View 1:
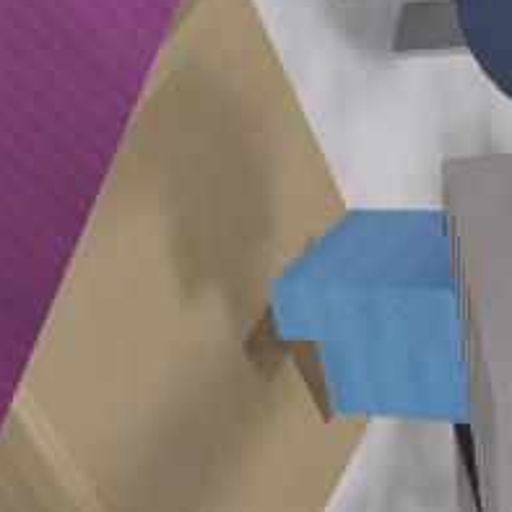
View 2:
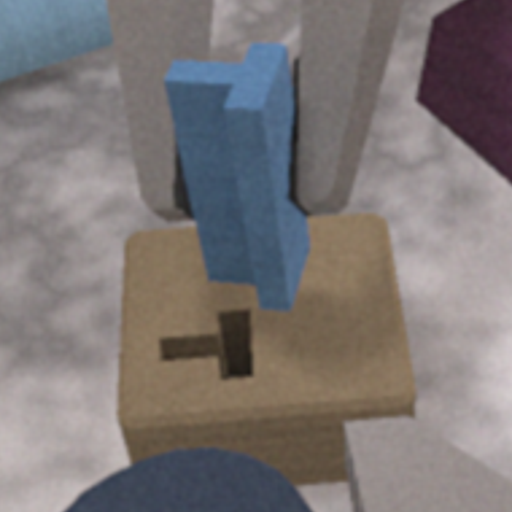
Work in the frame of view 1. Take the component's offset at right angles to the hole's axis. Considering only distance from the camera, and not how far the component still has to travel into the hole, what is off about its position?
It is too close to the camera
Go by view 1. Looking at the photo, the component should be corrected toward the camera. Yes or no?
No
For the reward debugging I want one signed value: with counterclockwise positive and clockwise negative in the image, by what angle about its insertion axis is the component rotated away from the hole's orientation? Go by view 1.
-16°
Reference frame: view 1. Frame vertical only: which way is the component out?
Toward the top
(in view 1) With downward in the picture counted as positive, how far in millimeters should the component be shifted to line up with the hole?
+2.0 mm
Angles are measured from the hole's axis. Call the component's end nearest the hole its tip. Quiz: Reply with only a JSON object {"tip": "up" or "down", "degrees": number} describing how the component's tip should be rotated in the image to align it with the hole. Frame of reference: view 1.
{"tip": "down", "degrees": 2}
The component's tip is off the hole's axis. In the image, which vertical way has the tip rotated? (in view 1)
Up
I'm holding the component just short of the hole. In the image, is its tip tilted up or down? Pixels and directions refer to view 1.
Up
